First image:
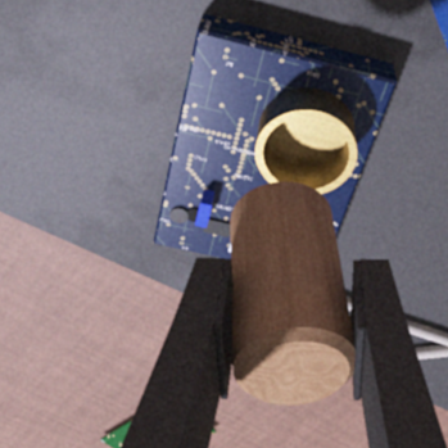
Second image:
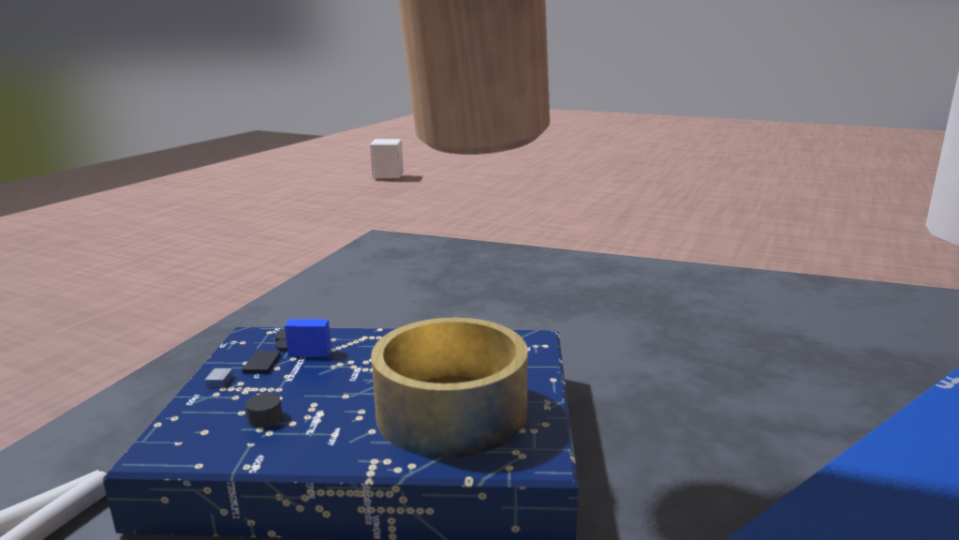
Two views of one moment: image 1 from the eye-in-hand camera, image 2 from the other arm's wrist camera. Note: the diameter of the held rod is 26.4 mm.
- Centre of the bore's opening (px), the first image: (306, 154)
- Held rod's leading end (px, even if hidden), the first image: (281, 214)
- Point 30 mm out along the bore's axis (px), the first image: (304, 212)
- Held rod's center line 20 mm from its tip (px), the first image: (286, 272)
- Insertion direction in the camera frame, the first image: [0.00, -0.55, 0.83]
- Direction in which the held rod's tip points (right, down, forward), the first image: [-0.10, -0.63, 0.77]
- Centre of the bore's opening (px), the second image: (449, 350)
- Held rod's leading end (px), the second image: (483, 136)
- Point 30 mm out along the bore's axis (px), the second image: (445, 210)
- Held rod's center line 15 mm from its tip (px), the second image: (476, 58)
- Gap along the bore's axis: 43 mm
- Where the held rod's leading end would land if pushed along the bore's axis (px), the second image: (485, 333)
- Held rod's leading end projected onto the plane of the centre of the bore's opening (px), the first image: (286, 130)

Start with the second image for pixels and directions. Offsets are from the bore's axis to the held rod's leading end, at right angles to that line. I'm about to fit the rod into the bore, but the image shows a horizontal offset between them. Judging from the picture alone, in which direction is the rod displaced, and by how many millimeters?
Right, 8 mm.

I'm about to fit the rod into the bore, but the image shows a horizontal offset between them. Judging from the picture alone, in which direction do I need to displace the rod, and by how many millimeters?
Left, 8 mm.

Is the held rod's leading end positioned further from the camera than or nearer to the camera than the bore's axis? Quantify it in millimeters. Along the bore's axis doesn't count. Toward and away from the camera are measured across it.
8 mm further

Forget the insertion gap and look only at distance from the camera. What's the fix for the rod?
Move it toward the camera.

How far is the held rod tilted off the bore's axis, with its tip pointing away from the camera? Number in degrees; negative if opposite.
7

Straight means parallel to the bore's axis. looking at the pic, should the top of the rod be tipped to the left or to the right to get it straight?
right

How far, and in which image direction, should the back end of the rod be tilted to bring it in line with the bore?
4° to the right
